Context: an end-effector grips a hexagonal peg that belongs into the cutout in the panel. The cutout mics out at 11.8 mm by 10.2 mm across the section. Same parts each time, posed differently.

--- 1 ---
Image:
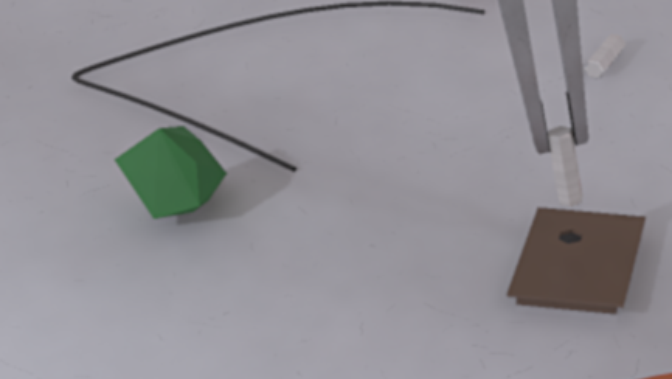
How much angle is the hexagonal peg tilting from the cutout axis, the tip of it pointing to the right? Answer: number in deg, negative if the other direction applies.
+7
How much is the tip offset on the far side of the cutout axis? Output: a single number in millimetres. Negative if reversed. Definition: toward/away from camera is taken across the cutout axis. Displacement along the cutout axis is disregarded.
+3.0
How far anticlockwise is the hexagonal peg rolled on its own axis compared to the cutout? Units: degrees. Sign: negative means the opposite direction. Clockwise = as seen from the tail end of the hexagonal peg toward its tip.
+6
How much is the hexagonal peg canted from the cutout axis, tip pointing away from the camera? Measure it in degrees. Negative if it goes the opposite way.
-2
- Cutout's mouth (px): (570, 236)
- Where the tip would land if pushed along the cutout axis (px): (571, 232)
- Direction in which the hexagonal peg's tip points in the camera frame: [0.13, 0.79, 0.60]
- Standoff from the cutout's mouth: 16.8 mm

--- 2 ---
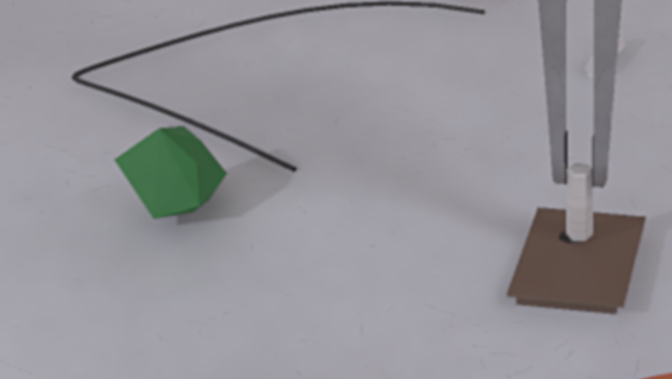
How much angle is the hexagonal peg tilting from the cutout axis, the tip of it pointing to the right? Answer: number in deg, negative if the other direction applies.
-1
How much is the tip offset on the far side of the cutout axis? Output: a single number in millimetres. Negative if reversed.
-0.6
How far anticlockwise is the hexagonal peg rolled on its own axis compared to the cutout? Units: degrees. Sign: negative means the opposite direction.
-24
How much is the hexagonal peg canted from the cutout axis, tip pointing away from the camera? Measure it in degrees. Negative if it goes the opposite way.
0
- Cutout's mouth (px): (570, 236)
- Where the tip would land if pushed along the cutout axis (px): (579, 237)
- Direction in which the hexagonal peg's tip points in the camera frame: [-0.02, 0.77, 0.63]
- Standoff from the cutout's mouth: 1.1 mm

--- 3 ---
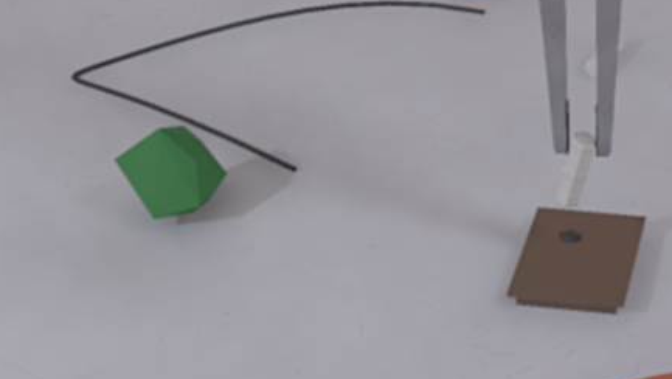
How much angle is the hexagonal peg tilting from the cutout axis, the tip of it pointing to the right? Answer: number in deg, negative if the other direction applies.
-13
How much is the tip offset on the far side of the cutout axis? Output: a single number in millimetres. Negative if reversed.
-5.3
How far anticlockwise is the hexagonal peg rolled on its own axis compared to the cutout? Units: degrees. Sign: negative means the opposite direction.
+2
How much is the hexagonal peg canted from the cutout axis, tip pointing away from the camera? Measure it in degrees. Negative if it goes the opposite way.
+8
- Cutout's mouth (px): (570, 236)
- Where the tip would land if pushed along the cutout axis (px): (568, 243)
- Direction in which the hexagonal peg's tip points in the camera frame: [-0.24, 0.66, 0.71]
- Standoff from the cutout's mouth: 22.5 mm

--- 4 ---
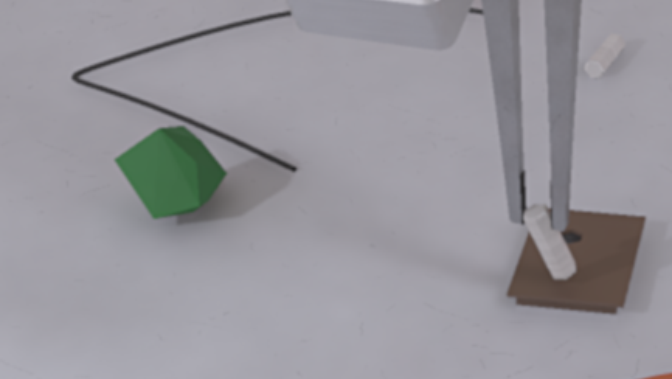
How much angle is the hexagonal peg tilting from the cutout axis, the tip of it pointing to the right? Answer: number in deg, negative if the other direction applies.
+20
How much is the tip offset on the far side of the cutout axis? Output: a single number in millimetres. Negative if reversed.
-33.1
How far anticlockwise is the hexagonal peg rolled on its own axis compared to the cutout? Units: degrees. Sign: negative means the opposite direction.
+13
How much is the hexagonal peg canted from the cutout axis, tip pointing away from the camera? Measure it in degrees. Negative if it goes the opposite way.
+4
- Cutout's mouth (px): (570, 236)
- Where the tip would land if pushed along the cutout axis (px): (565, 280)
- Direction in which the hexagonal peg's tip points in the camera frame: [0.34, 0.68, 0.65]
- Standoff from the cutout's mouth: 4.5 mm

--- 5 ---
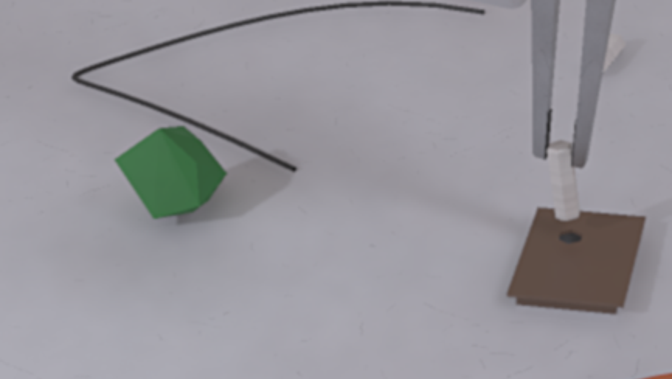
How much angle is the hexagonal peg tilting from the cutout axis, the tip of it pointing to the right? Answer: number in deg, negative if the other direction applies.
+5
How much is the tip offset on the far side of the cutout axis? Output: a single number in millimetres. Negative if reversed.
+3.7
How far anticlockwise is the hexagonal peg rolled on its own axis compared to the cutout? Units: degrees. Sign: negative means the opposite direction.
+2
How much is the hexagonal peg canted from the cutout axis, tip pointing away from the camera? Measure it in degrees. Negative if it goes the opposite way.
-5
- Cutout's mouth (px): (570, 236)
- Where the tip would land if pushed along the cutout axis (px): (568, 231)
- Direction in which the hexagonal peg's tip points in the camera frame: [0.09, 0.82, 0.57]
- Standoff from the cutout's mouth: 8.8 mm
